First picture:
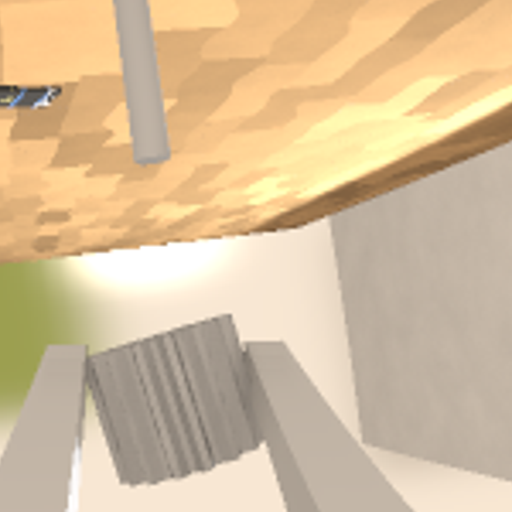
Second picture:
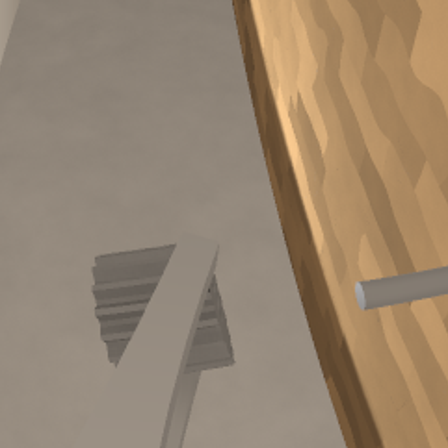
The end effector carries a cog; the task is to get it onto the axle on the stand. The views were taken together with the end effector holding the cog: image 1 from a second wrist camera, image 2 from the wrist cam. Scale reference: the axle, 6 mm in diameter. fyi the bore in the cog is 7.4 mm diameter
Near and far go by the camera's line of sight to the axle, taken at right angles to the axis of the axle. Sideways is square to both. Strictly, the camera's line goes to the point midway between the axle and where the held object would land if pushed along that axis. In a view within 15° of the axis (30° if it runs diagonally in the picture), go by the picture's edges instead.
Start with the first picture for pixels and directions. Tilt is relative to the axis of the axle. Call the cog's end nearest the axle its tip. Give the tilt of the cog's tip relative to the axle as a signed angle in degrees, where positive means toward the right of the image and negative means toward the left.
-9°
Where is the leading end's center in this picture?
(155, 336)
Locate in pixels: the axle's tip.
(152, 160)
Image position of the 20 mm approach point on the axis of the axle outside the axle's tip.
(170, 285)
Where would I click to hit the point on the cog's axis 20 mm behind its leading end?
(194, 457)
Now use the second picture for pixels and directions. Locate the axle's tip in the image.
(360, 296)
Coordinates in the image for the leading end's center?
(217, 302)
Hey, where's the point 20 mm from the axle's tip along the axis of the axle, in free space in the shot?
(259, 309)
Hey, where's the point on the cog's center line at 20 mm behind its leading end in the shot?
(113, 317)
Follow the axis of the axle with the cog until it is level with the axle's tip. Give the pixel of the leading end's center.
(361, 285)
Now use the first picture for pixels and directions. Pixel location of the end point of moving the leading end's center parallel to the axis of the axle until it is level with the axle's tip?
(132, 163)
